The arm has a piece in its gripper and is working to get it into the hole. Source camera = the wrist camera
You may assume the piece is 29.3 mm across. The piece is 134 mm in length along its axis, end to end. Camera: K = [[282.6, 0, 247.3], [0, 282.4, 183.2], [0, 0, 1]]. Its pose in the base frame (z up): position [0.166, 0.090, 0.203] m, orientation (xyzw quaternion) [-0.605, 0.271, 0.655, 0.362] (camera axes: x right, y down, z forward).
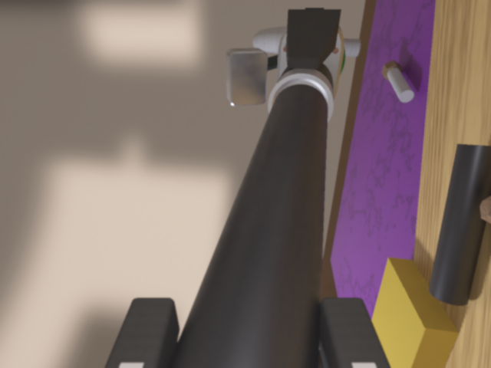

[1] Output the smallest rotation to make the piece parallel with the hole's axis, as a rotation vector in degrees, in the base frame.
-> [0, 0, 5]
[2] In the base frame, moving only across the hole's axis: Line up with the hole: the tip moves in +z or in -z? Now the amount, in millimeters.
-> +z, 1 mm
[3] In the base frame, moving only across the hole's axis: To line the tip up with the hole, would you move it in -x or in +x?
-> -x
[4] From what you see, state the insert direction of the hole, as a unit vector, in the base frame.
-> [-0.04, 0.99, -0.09]
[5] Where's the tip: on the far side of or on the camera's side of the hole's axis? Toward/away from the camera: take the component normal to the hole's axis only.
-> camera's side
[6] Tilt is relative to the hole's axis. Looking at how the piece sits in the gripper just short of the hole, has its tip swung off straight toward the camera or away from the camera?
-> Its tip has swung 5° toward the camera.
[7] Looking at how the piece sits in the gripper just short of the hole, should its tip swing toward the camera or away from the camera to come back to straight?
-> Its tip should swing 5° away from the camera.
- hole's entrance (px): x=299, y=107
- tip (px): x=299, y=111
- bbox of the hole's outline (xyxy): [275, 81, 325, 130]
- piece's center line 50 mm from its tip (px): x=288, y=163
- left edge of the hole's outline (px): x=275, y=101
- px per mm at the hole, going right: 1.6
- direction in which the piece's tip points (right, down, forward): [0.23, -0.62, 0.75]
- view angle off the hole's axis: 19 degrees
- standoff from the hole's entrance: 24 mm
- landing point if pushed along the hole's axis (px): x=303, y=97
